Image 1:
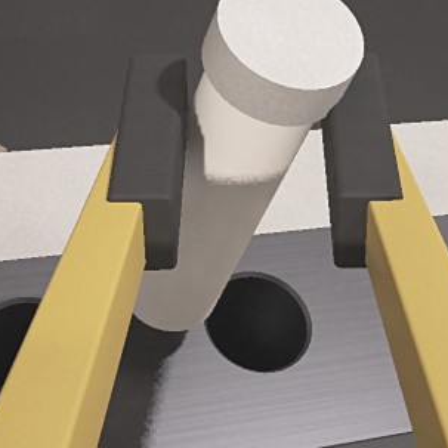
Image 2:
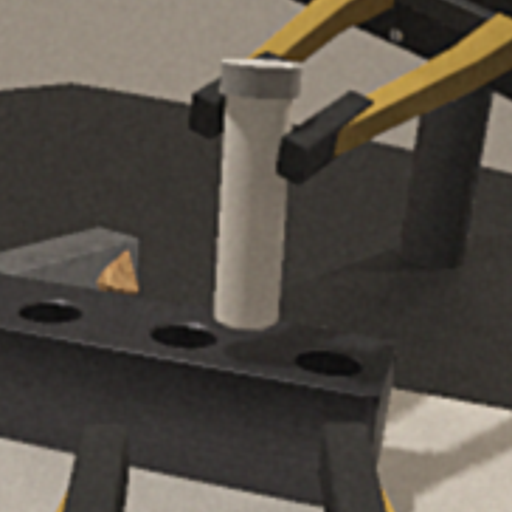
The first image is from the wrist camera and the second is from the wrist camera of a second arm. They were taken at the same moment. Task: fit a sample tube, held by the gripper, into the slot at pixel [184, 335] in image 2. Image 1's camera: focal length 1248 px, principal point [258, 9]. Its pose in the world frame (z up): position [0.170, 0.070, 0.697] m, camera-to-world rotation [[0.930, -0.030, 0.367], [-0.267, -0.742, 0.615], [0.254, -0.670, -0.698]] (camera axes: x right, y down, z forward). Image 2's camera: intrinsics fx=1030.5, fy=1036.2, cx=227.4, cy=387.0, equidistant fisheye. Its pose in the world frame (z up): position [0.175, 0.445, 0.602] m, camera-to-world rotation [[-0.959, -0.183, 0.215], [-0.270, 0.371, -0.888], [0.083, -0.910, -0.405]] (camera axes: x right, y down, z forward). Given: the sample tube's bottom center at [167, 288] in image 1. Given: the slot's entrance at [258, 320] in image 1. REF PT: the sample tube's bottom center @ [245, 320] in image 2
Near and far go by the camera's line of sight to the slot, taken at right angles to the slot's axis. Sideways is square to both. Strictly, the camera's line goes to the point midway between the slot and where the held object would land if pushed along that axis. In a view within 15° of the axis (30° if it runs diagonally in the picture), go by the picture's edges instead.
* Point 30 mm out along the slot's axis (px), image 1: [302, 234]
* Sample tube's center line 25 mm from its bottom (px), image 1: [203, 213]
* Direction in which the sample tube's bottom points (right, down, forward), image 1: [-0.29, 0.66, 0.70]
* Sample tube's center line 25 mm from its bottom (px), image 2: [251, 235]
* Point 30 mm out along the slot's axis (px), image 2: [191, 237]
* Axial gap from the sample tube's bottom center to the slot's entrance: 9 mm
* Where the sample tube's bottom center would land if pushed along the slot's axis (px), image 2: [243, 351]
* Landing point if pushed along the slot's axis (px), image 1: [157, 314]
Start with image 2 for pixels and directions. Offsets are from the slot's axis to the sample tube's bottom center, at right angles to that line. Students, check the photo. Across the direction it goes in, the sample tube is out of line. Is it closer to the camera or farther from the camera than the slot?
Closer
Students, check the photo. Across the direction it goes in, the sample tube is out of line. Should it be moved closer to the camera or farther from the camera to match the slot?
Farther
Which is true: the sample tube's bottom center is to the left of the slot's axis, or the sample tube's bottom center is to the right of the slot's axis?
Right
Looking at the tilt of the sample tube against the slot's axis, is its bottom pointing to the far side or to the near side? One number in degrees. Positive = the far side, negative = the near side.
-1
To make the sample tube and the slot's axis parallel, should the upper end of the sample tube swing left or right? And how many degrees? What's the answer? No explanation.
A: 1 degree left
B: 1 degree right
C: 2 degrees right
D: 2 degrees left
C
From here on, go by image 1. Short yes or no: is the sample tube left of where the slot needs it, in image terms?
Yes
